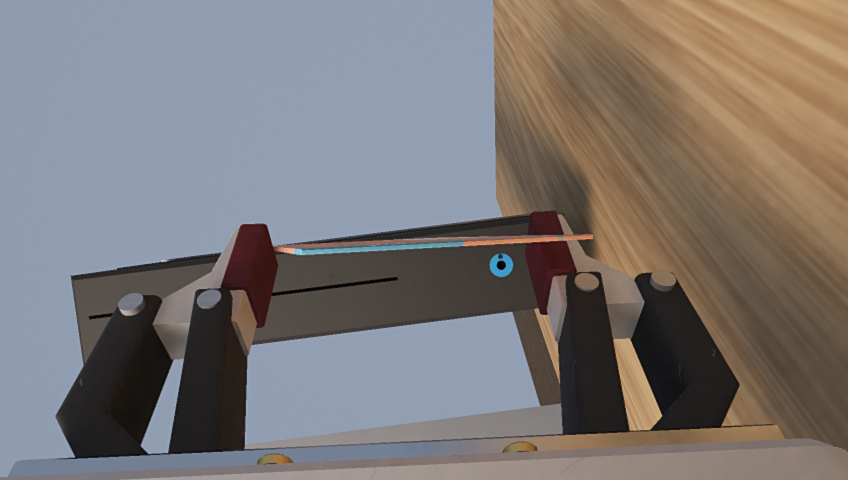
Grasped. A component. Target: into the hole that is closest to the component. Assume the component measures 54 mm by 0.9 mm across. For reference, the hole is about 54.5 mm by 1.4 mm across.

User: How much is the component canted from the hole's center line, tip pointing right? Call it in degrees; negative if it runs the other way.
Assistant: -19.1
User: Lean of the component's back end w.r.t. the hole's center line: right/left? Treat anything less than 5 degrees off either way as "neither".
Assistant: Right
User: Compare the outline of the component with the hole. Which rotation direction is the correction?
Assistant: Counterclockwise
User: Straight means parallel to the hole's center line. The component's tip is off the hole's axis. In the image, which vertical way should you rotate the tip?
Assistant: Up
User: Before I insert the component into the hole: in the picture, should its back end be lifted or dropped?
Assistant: Dropped
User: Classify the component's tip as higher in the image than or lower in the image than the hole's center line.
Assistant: Higher
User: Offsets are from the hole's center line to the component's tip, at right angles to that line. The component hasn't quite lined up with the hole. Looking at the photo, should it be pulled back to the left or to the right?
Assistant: It should be pulled back to the left.
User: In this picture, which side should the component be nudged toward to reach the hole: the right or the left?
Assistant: It should be nudged toward the left.
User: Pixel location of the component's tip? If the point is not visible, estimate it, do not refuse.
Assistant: (352, 243)
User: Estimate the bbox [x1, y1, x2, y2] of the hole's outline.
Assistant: [263, 276, 395, 297]
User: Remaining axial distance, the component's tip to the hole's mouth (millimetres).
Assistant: Unclear from nearly end-on: probably 41 to 64 mm. A look from the side would help.
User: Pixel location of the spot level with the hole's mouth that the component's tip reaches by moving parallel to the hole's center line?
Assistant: (365, 239)
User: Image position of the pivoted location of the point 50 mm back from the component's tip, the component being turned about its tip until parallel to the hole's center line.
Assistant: (326, 249)
